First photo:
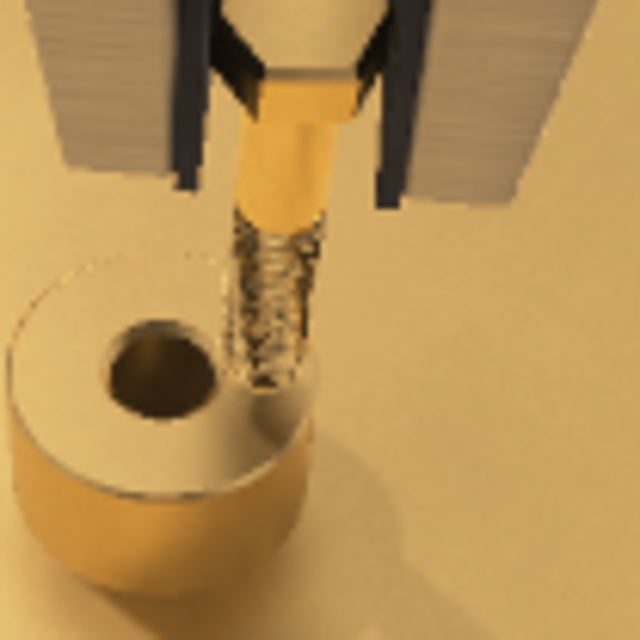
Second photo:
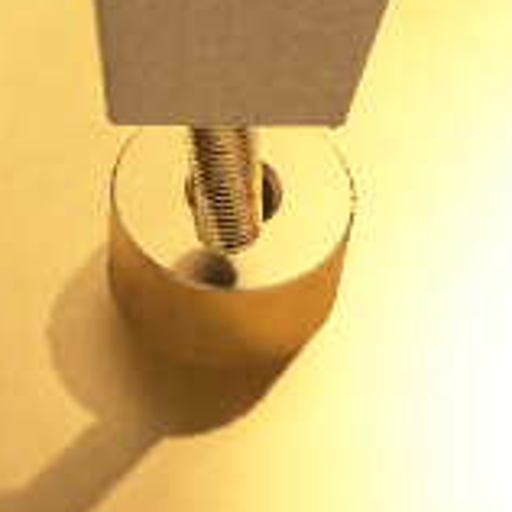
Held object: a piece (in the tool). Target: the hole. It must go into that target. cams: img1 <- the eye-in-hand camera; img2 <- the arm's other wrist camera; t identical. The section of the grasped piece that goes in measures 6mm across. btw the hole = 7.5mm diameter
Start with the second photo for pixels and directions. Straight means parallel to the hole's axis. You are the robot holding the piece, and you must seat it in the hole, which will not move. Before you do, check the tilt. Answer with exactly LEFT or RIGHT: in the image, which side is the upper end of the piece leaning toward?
LEFT
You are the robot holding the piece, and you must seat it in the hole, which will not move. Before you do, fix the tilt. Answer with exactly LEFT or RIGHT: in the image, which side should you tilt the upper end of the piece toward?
RIGHT
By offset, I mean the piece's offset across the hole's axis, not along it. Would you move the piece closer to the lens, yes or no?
No
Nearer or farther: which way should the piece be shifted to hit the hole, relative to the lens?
Farther
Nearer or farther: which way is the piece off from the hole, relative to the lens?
Nearer
